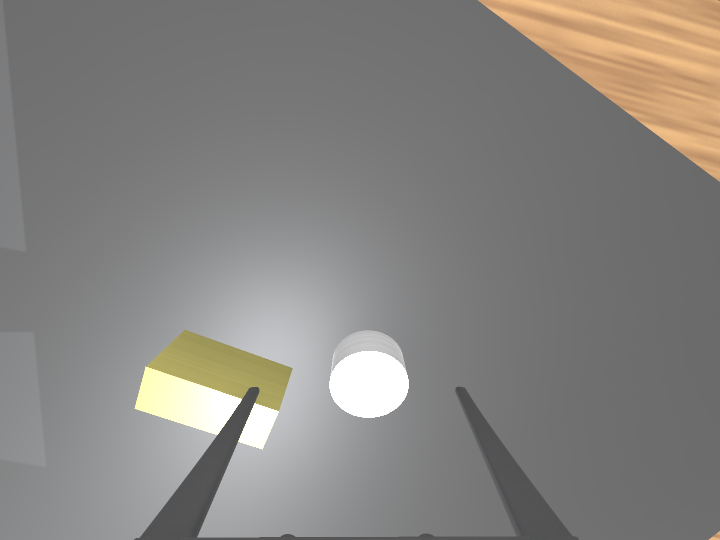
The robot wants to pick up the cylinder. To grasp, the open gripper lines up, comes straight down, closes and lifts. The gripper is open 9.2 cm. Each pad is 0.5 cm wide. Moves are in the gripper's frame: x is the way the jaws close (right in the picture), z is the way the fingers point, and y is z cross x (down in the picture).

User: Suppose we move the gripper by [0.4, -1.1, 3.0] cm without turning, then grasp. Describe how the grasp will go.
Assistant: A finger catches its edge, and pushes it aside.

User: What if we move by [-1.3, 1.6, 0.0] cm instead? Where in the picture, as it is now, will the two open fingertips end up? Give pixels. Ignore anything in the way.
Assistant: [236, 416] and [426, 416]

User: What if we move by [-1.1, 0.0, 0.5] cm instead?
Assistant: [239, 383] and [430, 383]

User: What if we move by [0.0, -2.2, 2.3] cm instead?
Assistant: [268, 324] and [446, 325]

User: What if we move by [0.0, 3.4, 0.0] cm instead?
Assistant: [265, 446] and [448, 445]

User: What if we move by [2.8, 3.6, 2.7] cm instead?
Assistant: [326, 409] and [483, 409]

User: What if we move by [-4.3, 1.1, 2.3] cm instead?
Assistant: [194, 378] and [363, 378]
